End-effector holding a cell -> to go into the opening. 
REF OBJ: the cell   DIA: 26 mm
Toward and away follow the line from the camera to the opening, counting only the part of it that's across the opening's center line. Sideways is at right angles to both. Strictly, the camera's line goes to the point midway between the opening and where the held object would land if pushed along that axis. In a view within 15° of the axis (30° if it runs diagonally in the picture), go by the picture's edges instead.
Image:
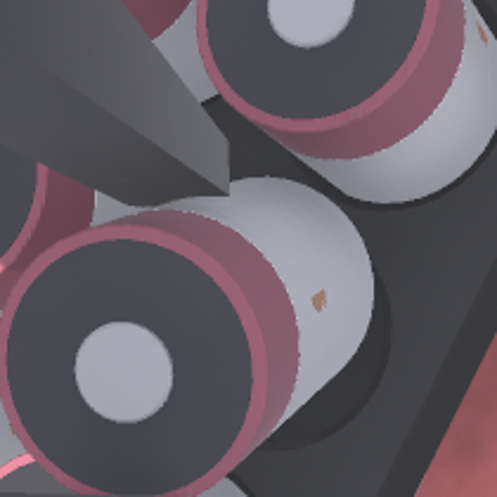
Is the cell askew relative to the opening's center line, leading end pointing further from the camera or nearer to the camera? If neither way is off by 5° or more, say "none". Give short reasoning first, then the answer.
Leading end at (265, 289)
50 mm back along its center line: (126, 371)
If it were straight, that would be at (85, 203)
The difference has a component of 91.8 px nearer to the camera
At about 10.09 px/mm, that's 91.8 / 10.09 = 9.1 mm
Its back end leans asin(9.1 / 50) = 10° that way, so its leading end points further from the camera
Answer: further

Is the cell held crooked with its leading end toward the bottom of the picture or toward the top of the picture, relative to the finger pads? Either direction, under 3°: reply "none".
up

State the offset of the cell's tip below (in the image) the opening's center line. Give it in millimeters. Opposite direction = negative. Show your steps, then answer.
Leading end at (265, 289), opening at (278, 334)
Gap along the axis ≈ 11.4 mm
Pushed straight in, it lands at (294, 303)
Its miss has a component of 34.7 px toward the top of the picture
Scale that way ≈ 8.16 px/mm
Offset = 34.7 / 8.16 = 4.3 mm
Answer: -4.3

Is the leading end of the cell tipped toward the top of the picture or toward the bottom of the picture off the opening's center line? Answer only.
up
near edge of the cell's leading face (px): (367, 329)
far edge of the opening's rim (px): (188, 294)
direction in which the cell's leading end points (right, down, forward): [0.32, -0.30, 0.90]
